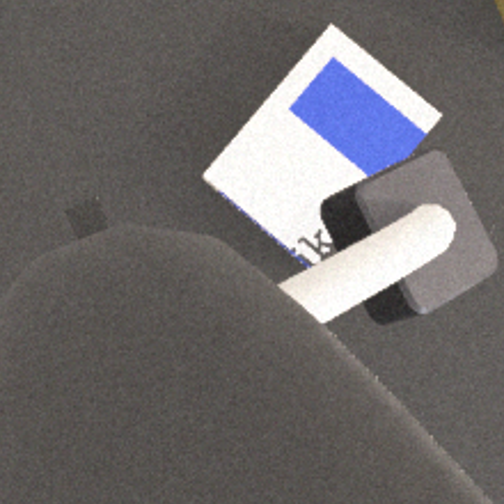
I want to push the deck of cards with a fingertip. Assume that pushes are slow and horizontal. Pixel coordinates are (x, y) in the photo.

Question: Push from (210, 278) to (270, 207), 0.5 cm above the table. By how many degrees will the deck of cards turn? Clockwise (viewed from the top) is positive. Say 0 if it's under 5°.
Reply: 0
